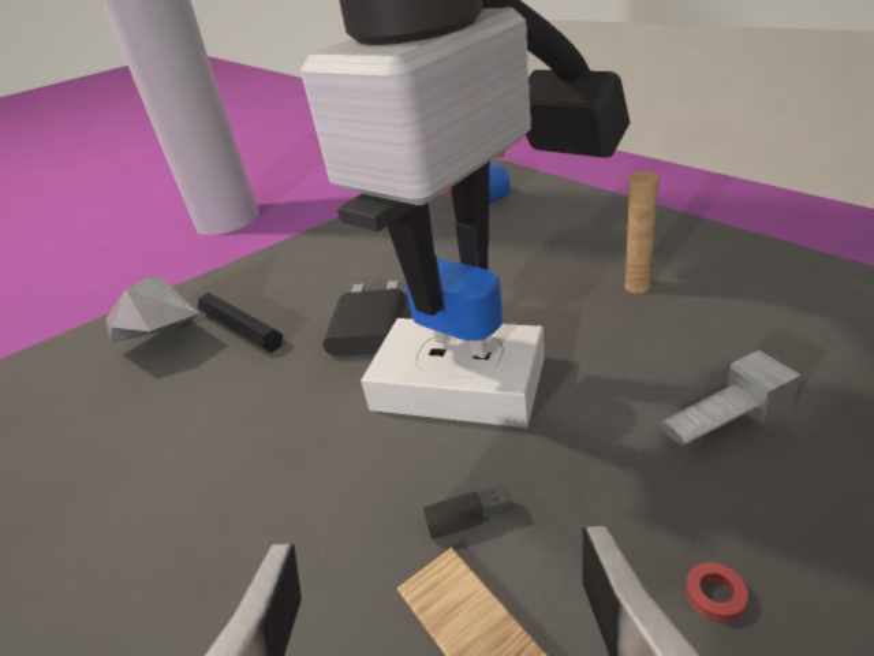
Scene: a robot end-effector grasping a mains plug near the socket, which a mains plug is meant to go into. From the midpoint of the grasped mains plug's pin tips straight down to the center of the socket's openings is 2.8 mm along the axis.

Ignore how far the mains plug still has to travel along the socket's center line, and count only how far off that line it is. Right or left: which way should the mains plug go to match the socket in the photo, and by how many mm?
Left, 1.2 mm
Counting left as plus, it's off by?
-1.2 mm
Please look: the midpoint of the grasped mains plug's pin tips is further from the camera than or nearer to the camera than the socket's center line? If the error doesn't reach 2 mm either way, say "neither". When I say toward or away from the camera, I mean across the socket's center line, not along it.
neither
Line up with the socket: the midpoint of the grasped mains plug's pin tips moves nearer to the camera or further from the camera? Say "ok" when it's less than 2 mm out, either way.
ok
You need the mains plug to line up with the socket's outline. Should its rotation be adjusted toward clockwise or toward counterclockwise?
It should be adjusted toward counterclockwise.
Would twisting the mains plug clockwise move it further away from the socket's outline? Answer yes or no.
Yes
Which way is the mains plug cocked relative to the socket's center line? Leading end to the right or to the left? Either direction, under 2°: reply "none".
none
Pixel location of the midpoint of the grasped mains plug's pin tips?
(461, 348)
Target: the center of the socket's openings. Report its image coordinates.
(459, 353)
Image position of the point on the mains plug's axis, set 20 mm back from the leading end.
(455, 312)
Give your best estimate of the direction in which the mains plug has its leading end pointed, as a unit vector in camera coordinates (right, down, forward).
[0.14, 0.82, 0.56]
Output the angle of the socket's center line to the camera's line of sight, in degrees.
52.0°
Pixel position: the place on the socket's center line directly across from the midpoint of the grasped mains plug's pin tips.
(458, 349)
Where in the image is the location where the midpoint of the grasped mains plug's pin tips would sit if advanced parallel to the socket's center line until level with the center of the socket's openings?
(461, 352)
